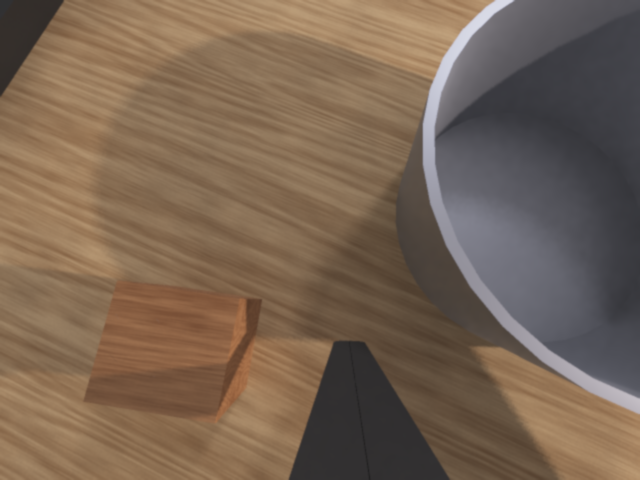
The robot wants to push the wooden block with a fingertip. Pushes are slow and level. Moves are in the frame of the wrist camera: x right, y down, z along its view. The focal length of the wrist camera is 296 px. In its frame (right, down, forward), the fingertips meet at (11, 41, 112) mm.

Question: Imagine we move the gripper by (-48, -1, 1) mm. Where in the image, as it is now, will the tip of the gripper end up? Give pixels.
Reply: (223, 344)

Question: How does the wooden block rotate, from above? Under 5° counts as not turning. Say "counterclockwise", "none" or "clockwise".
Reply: none

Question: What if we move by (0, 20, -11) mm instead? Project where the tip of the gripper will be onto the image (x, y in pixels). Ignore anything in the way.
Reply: (351, 418)

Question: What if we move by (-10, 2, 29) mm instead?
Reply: (320, 330)

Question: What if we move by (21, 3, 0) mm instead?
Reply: (404, 356)

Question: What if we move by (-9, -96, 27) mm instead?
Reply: (322, 121)

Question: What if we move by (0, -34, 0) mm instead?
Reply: (348, 258)
